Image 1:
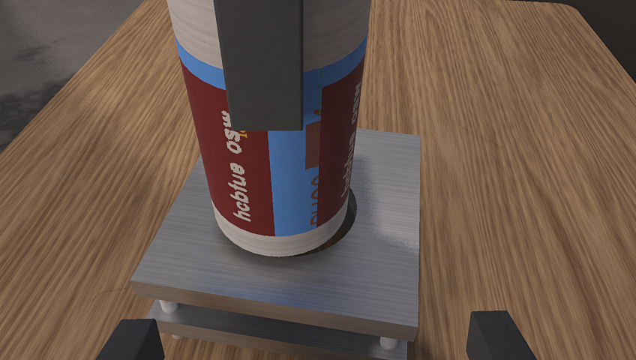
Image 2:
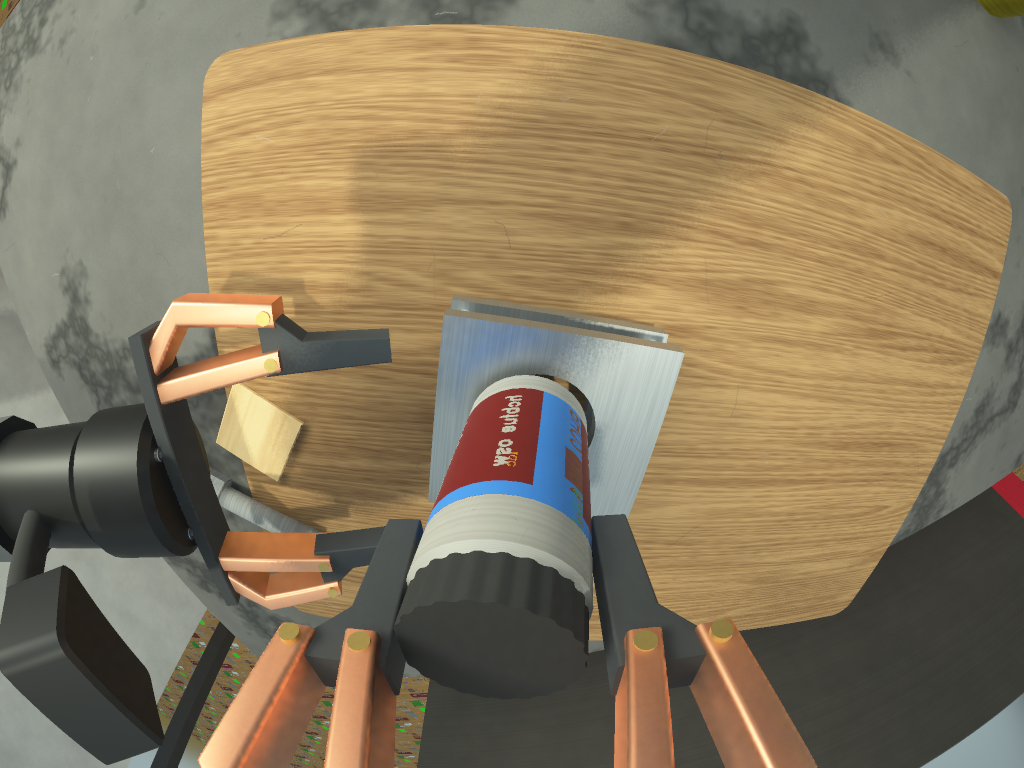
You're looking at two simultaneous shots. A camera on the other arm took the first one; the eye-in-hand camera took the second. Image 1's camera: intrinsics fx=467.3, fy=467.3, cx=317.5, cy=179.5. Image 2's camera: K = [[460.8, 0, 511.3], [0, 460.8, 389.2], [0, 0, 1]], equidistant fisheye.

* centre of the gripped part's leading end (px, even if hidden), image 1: (281, 204)
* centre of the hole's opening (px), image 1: (291, 204)
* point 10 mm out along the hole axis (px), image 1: (290, 181)
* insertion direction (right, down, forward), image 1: [-0.02, 0.74, 0.67]
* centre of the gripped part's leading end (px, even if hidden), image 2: (528, 426)
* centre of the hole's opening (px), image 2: (536, 428)
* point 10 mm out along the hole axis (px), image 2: (537, 443)
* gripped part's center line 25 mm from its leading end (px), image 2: (521, 468)
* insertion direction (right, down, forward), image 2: [0.01, -0.44, 0.90]
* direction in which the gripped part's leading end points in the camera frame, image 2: [0.11, -0.44, 0.89]
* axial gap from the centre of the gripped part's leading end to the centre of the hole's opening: 3 mm
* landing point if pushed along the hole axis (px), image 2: (527, 421)
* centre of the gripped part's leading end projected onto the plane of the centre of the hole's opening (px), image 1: (281, 211)
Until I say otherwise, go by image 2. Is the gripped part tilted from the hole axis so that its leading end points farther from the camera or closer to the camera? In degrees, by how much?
0 degrees
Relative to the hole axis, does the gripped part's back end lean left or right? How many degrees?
6 degrees left
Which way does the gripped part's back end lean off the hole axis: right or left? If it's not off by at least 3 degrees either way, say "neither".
left
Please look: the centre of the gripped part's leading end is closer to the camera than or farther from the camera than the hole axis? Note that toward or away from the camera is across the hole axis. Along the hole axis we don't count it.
closer
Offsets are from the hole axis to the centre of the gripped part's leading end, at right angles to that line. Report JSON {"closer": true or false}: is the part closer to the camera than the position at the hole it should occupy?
{"closer": true}
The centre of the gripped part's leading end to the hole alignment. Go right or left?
right
